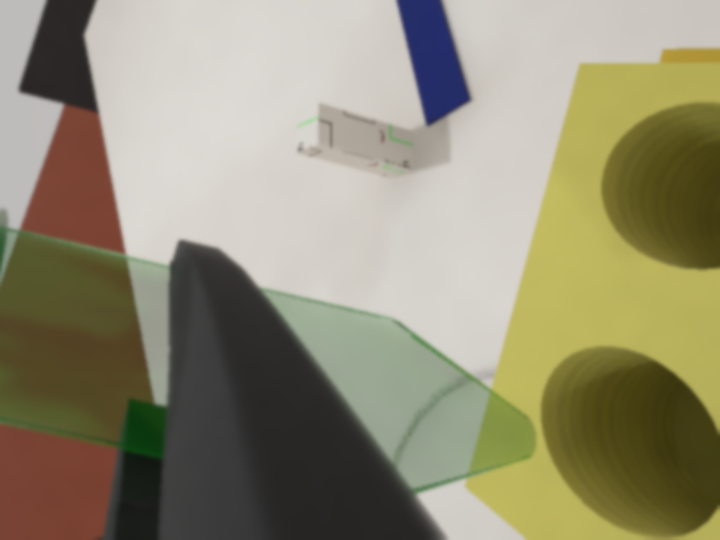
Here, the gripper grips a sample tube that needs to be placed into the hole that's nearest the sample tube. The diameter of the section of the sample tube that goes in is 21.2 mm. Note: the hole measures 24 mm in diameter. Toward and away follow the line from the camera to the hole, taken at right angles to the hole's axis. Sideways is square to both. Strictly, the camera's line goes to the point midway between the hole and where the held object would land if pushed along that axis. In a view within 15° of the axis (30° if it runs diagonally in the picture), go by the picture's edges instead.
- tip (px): x=521, y=435
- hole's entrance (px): x=621, y=435
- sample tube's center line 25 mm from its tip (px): x=333, y=393
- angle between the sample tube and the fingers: 90°
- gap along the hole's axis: 22.4 mm
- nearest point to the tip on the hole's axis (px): x=508, y=424
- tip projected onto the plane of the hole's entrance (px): x=635, y=446
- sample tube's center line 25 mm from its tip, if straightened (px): x=363, y=421

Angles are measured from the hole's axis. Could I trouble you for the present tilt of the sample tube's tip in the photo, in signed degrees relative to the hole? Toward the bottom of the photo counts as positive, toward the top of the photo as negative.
+6°

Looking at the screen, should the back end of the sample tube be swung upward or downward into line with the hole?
downward

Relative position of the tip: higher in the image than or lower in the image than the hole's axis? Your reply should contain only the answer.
lower

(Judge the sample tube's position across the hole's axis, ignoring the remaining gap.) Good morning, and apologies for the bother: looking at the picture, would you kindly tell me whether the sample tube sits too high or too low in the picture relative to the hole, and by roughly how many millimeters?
Too low, by 1.2 mm

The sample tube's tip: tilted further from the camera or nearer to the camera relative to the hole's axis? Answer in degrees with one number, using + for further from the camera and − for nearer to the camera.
-14

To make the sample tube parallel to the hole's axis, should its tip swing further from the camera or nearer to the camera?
further

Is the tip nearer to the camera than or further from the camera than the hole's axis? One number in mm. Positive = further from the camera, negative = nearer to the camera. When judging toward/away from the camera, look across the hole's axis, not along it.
-1.6

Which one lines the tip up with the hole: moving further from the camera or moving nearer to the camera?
further
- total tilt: 16°
